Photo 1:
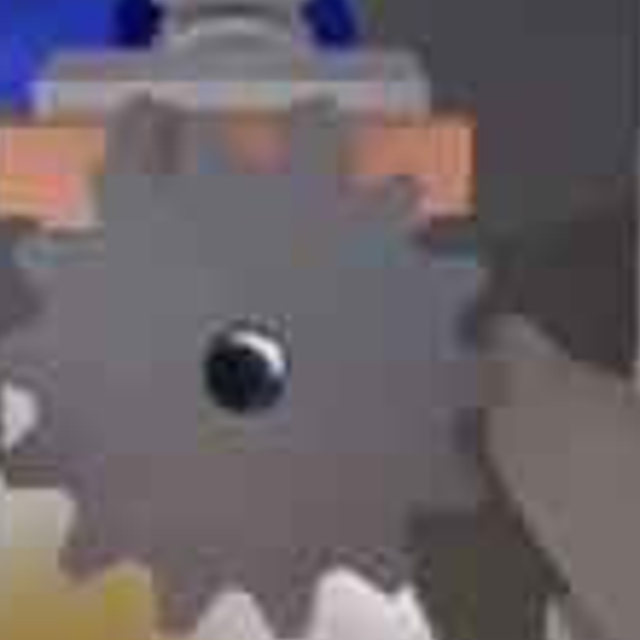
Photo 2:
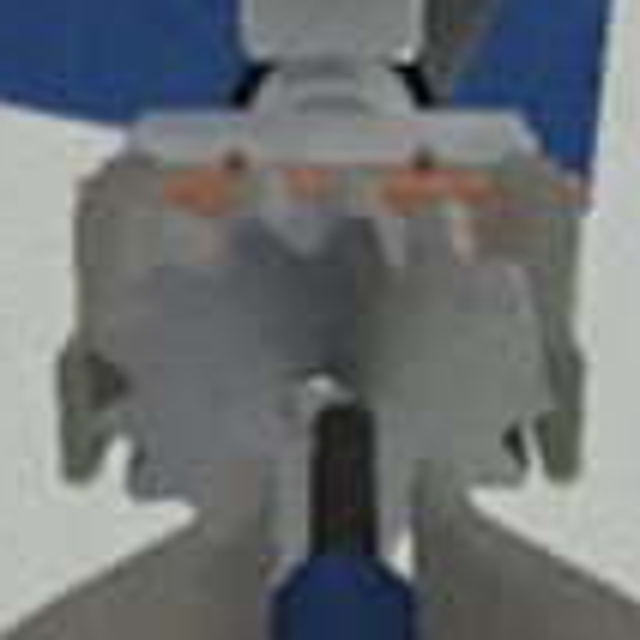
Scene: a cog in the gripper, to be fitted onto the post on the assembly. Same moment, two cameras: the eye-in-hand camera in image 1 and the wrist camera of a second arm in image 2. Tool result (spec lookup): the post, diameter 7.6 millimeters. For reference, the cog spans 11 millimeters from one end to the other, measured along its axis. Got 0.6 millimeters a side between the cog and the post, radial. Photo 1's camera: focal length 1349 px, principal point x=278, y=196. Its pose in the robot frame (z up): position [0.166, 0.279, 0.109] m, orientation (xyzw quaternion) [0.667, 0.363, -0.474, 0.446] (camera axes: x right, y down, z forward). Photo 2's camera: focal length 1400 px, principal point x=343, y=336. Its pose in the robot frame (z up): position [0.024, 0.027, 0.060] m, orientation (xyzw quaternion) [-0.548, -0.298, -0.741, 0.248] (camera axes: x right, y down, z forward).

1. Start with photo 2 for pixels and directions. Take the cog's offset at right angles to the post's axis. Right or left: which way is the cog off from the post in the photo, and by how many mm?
Left, 2.7 mm
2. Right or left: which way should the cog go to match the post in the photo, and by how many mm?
Right, 2.7 mm
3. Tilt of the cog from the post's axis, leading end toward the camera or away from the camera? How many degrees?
0°
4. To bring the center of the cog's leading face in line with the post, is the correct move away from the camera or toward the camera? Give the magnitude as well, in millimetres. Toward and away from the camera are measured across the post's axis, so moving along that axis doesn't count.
away, 0.9 mm
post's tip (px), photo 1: x=222, y=385
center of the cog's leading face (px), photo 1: x=246, y=375
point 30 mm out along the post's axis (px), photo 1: x=216, y=370
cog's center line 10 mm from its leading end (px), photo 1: x=246, y=370
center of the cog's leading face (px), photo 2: x=320, y=412
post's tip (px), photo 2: x=343, y=427
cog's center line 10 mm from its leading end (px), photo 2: x=321, y=361
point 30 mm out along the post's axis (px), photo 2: x=343, y=284
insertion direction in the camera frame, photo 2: [0.00, 0.57, -0.82]
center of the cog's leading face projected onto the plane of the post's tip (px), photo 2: x=320, y=420
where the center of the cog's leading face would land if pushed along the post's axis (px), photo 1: x=246, y=376
